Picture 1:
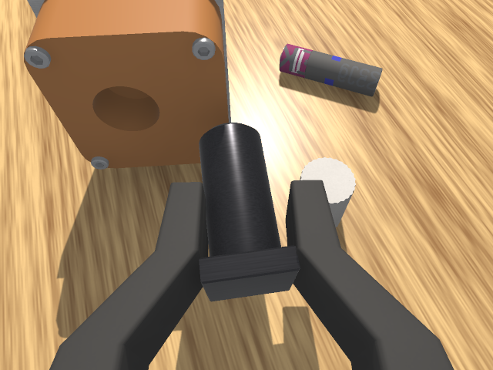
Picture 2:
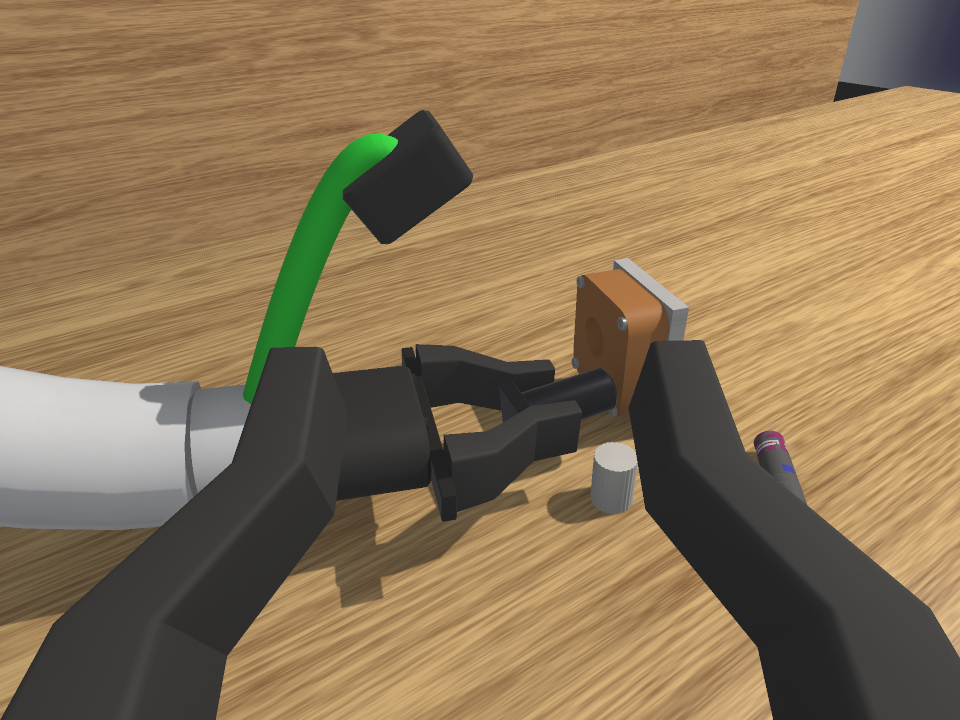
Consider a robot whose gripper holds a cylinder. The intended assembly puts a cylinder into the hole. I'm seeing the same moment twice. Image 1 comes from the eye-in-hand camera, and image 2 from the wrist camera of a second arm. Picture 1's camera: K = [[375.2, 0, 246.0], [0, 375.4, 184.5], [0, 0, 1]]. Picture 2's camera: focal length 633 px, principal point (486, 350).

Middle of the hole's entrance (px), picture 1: (126, 110)
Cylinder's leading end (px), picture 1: (229, 137)
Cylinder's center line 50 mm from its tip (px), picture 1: (249, 281)
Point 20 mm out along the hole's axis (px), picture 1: (120, 158)
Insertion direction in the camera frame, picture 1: [-0.07, -0.85, 0.53]
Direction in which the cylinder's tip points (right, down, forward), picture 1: [-0.14, -0.88, 0.45]
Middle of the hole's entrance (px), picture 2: (594, 336)
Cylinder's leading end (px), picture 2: (608, 387)
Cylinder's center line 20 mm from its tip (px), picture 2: (571, 399)
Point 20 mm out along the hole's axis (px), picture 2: (558, 343)
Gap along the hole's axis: 8.2 mm
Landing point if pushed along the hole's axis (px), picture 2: (623, 384)
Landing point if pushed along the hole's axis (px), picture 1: (228, 120)

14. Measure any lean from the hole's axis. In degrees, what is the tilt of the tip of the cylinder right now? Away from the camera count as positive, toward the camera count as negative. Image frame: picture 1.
-4°

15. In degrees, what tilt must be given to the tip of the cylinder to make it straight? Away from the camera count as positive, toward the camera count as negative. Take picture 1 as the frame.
+4°

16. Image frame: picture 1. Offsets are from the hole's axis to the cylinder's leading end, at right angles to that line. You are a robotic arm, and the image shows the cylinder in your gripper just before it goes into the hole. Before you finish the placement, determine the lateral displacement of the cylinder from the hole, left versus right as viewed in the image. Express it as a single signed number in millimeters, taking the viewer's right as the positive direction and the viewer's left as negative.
+34.9 mm

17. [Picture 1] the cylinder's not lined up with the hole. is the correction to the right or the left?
to the left

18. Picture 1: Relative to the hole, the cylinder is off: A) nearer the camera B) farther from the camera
B

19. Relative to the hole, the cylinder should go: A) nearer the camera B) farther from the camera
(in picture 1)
A

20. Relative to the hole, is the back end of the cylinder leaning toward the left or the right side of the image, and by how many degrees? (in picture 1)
Toward the right side, 5 degrees

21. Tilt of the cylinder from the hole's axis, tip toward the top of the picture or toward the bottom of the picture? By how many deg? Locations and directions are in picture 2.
Up, 6°

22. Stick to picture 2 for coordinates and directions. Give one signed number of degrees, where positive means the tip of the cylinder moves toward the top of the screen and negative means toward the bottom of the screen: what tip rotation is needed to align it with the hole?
-6
